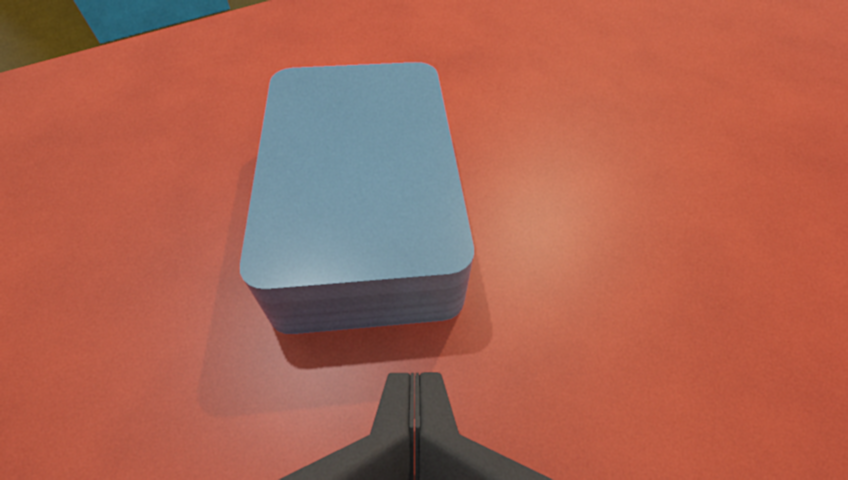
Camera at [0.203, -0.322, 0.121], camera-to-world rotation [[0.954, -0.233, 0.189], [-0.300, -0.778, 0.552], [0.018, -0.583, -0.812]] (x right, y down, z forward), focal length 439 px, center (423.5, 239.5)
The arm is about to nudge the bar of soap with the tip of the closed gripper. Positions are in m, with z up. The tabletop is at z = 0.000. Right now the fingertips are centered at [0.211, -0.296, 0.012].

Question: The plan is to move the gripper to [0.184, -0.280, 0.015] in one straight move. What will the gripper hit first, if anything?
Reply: Nothing
